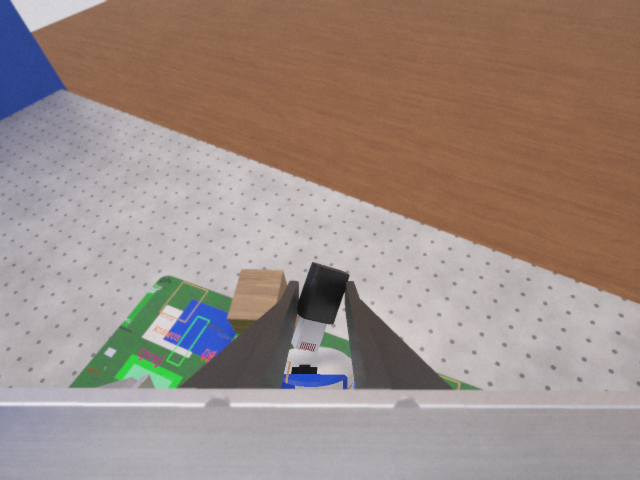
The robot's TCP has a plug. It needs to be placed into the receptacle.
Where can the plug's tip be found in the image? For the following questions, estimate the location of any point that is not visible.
(303, 348)
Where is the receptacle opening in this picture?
(304, 370)
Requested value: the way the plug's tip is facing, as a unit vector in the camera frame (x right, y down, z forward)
[-0.32, 0.95, 0.03]
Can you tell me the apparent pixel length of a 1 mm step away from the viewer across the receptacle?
1.0
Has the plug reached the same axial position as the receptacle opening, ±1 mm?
no
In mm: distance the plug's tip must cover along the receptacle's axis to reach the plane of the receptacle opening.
8.7 mm
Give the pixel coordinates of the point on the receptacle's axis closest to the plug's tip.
(304, 352)
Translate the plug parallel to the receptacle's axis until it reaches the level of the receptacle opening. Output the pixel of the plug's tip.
(304, 365)
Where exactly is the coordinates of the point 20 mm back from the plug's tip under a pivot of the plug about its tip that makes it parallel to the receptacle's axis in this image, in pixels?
(303, 307)
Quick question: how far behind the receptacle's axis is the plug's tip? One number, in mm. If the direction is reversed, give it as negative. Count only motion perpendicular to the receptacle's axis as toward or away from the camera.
+5.1
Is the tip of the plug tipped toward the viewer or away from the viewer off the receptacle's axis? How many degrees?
5.7° toward
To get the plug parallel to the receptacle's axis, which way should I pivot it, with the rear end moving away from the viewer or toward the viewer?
toward
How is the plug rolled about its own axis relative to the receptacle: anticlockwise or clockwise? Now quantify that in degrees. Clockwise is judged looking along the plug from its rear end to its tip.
22.3° anticlockwise
